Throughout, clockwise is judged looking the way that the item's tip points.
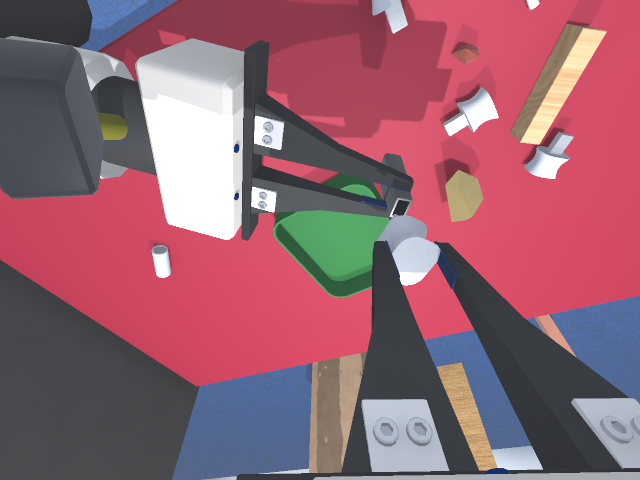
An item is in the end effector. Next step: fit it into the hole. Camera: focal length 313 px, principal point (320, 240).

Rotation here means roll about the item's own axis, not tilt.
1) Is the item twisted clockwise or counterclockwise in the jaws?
Clockwise
